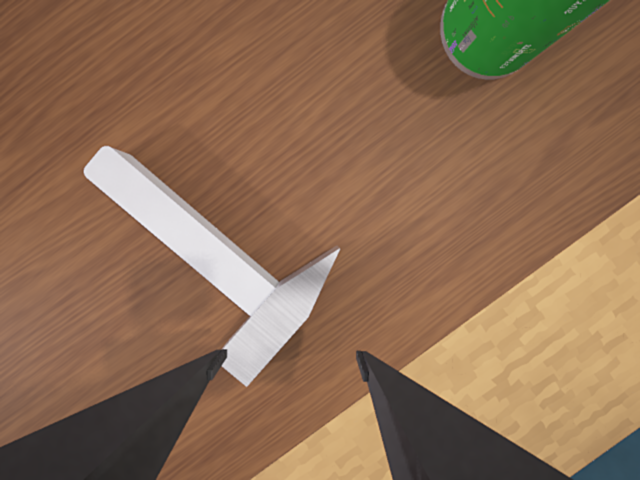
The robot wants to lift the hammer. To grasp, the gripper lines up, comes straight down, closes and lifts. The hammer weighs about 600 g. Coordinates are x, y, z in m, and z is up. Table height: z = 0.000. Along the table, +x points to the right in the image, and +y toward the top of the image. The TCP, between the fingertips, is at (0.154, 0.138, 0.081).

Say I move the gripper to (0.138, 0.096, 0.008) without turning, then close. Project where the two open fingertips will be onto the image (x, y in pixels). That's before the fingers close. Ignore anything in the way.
(235, 364) and (319, 365)

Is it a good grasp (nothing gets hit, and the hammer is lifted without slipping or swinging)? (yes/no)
no
